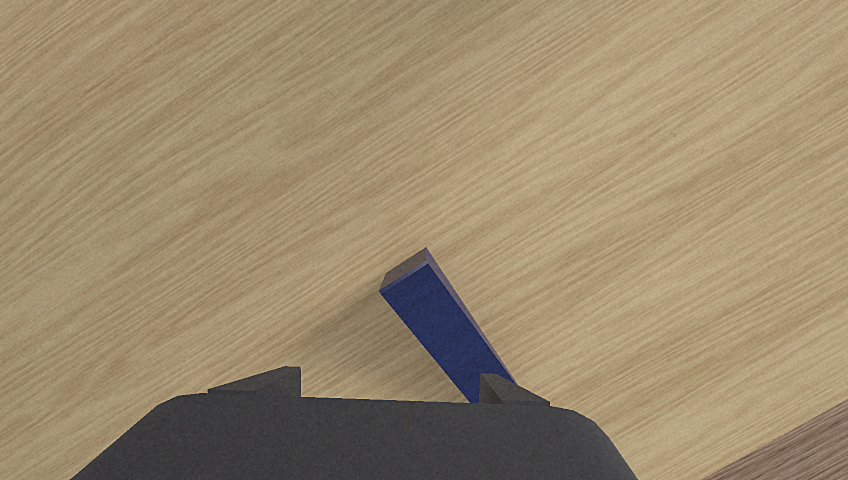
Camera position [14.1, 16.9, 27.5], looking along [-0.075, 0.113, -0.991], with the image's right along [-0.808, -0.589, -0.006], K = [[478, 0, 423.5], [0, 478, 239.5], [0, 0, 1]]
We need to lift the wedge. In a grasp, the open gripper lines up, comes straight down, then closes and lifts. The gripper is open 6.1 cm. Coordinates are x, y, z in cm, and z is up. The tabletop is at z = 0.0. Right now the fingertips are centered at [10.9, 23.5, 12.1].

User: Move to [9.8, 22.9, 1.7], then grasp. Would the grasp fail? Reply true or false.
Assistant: false

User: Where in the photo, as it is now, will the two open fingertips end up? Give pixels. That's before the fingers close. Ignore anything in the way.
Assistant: [371, 306] and [481, 310]

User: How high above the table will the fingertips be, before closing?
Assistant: 1.7 cm
